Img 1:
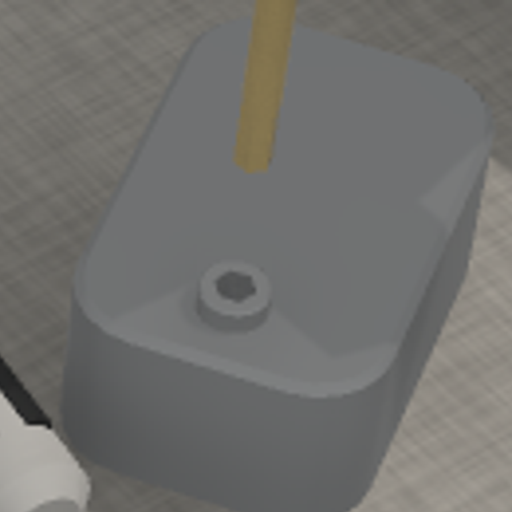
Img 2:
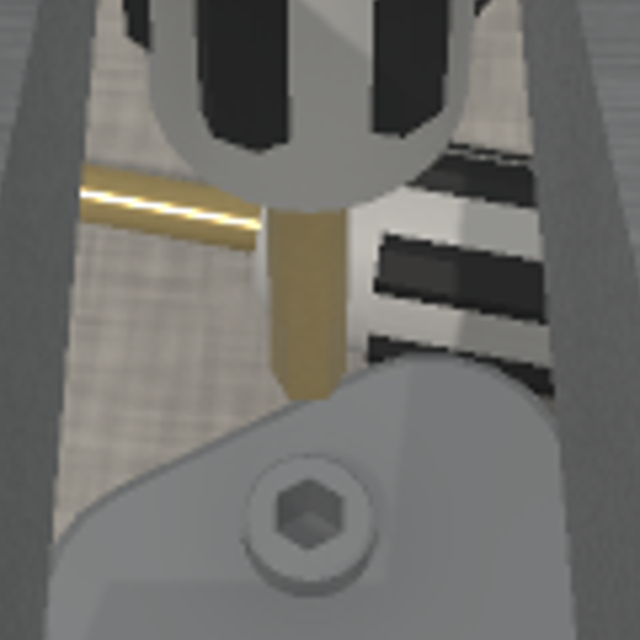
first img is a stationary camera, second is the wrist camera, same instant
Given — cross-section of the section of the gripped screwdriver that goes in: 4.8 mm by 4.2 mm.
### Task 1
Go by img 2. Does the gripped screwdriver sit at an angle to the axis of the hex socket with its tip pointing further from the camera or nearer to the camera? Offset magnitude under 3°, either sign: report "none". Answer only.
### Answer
none
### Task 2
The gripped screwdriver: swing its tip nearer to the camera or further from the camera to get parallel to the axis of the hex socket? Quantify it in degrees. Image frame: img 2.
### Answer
0°
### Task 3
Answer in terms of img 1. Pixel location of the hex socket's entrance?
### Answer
(235, 286)
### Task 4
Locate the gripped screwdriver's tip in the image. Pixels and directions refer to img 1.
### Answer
(252, 161)
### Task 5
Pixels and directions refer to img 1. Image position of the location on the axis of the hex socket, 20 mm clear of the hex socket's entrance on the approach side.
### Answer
(252, 168)
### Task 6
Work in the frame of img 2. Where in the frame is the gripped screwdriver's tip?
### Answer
(308, 372)
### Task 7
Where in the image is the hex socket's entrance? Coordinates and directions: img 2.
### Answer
(309, 514)
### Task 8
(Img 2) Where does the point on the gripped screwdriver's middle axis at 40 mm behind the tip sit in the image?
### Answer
(307, 28)
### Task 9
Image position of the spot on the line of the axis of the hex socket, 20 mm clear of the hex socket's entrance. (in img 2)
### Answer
(310, 384)
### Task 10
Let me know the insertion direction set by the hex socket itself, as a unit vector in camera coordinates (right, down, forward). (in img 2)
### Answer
[0.04, 0.63, 0.78]
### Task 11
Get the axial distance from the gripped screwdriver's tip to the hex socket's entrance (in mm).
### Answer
21.3 mm
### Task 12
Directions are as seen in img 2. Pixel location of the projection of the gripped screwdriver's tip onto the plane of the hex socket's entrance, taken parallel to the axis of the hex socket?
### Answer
(307, 511)
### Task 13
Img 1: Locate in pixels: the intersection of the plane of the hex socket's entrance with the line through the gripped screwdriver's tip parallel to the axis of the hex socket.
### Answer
(234, 287)
